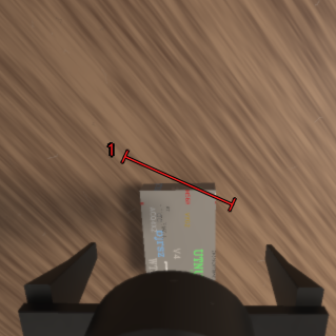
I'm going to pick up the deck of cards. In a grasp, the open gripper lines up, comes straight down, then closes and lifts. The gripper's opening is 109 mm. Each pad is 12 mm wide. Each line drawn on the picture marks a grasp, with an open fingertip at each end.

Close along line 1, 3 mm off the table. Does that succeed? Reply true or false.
false
